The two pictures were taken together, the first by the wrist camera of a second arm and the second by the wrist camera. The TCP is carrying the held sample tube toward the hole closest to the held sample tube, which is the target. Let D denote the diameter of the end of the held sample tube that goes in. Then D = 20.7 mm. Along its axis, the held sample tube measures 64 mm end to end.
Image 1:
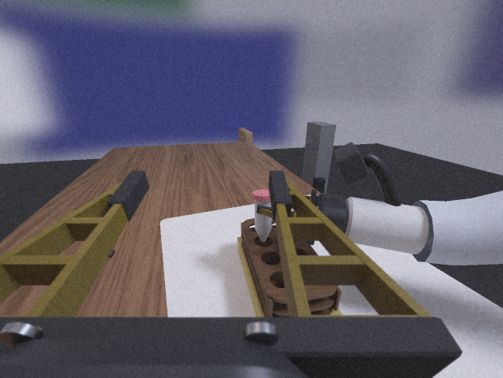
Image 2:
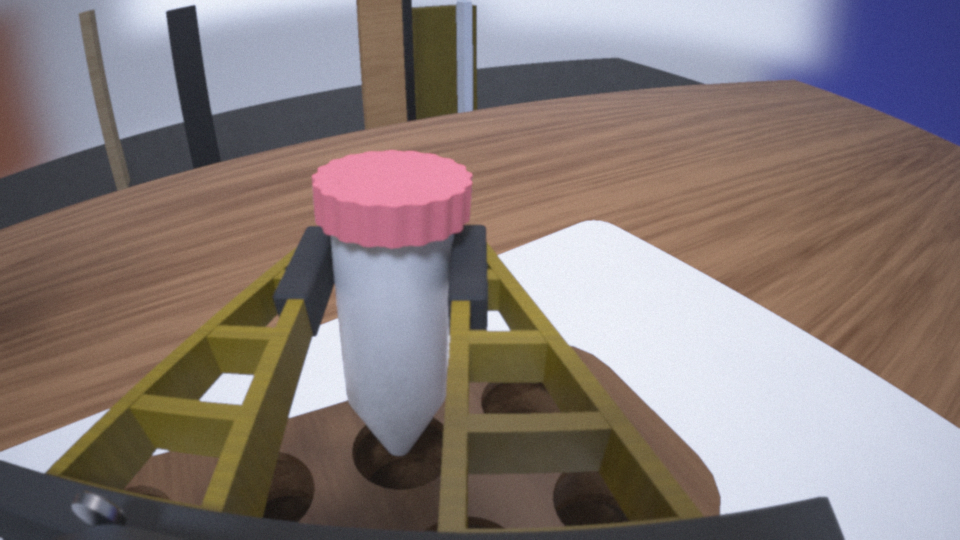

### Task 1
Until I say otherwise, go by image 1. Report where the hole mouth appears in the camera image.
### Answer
[263, 241]
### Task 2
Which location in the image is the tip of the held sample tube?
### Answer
[263, 241]
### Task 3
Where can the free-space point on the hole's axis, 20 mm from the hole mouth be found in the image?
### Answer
[263, 227]
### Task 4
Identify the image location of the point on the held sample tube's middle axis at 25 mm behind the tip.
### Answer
[263, 223]
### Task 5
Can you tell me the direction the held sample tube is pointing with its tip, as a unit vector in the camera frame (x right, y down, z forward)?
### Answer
[0.02, 0.95, 0.30]
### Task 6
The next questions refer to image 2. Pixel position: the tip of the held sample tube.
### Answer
[398, 447]
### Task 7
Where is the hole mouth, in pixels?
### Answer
[402, 447]
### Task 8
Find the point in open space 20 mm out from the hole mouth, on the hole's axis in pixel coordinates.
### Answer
[392, 387]
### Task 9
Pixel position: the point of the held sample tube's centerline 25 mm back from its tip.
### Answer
[395, 365]
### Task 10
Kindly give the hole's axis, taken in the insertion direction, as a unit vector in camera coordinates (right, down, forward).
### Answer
[0.00, 0.84, 0.54]
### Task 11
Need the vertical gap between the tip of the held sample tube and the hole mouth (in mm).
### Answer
0
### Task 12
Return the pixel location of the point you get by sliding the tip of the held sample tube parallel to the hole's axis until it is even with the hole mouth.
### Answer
[398, 448]
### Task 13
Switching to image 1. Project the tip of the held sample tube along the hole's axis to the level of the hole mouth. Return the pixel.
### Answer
[263, 241]
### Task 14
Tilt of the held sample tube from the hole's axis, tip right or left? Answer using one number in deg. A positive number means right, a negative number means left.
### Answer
2
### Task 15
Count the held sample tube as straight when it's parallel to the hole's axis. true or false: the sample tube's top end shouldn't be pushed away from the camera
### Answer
true
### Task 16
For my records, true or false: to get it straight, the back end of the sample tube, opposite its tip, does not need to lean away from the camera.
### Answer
True
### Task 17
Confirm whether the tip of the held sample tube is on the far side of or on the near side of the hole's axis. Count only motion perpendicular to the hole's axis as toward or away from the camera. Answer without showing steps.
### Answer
Near side
